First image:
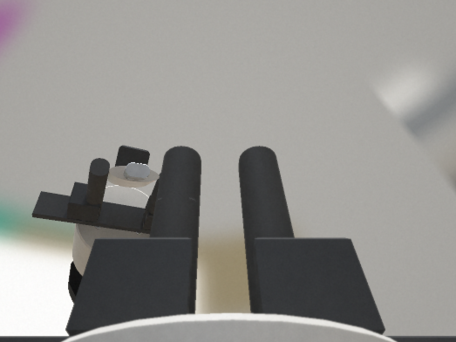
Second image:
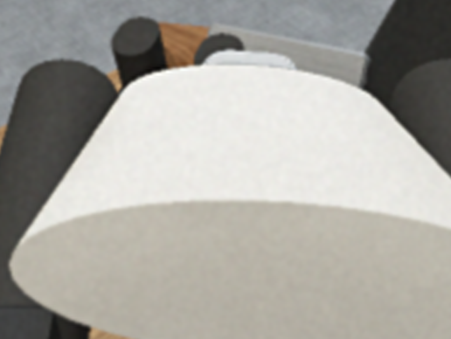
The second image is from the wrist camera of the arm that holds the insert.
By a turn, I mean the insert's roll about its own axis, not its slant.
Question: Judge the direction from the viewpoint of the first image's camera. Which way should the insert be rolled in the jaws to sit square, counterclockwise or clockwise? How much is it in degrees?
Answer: clockwise, 4 degrees
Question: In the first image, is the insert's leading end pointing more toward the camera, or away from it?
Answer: toward
